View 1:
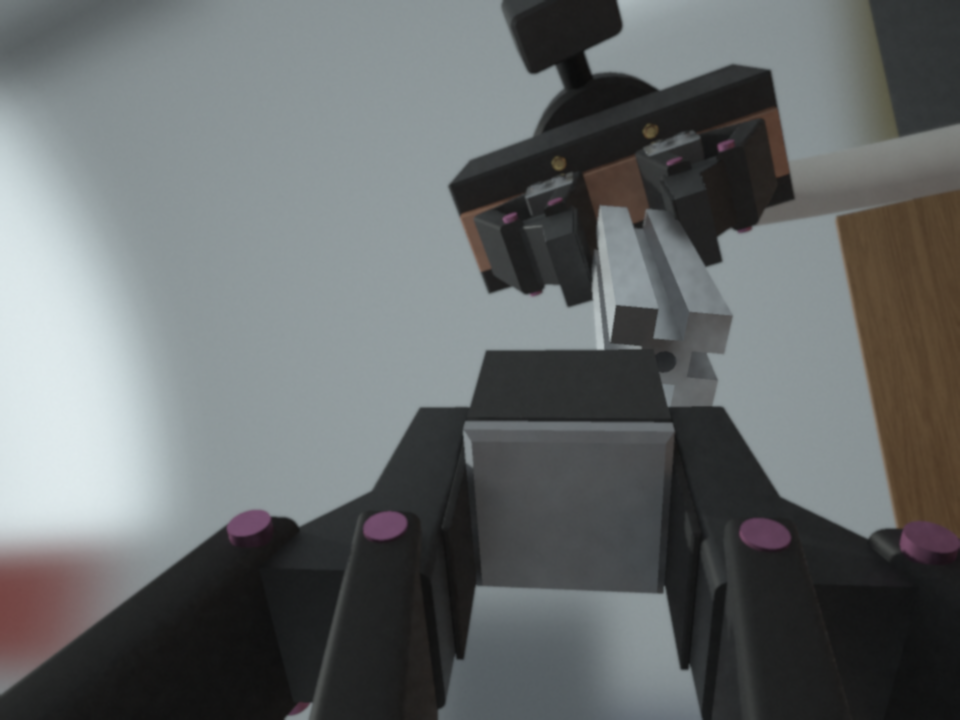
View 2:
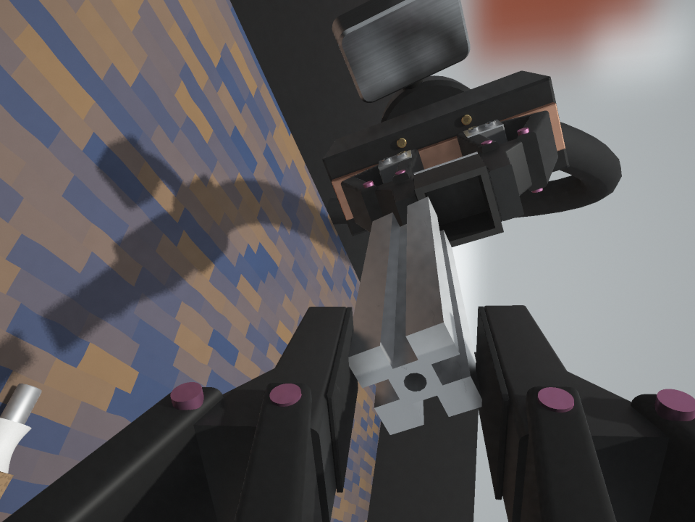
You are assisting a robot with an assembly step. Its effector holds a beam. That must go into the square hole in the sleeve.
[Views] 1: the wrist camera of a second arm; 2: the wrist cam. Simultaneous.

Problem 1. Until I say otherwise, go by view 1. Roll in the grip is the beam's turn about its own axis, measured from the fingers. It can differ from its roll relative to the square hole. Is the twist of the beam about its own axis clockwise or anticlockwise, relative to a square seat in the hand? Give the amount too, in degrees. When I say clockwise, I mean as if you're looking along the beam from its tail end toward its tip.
Anticlockwise, 23.3°

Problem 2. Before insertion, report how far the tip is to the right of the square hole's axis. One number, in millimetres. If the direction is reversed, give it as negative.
17

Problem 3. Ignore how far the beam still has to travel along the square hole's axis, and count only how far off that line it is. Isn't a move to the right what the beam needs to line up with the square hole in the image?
No

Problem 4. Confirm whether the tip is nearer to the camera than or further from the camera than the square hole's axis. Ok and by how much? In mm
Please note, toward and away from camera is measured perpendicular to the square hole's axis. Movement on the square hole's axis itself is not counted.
0 mm

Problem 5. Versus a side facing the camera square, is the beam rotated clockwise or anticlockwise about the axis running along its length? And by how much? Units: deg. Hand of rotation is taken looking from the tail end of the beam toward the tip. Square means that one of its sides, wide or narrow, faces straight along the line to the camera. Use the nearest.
Anticlockwise, 23.0°

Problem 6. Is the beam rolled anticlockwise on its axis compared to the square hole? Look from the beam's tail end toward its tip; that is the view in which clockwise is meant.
Yes
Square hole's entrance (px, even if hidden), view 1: (568, 421)
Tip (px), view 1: (664, 362)
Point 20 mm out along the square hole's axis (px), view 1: (569, 368)
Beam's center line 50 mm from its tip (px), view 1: (640, 275)
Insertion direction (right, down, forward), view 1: [-0.12, 0.42, -0.90]
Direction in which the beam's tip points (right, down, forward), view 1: [-0.12, 0.42, -0.90]
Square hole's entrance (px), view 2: (459, 210)
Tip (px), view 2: (412, 235)
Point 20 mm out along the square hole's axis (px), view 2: (465, 230)
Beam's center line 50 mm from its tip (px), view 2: (413, 308)
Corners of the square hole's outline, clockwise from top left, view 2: (423, 193), (480, 174), (495, 228), (439, 244)
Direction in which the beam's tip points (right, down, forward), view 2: [0.11, -0.40, 0.91]
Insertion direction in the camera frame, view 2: [0.11, -0.40, 0.91]
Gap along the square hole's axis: 17 mm
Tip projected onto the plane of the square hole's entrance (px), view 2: (412, 218)
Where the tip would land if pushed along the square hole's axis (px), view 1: (677, 408)
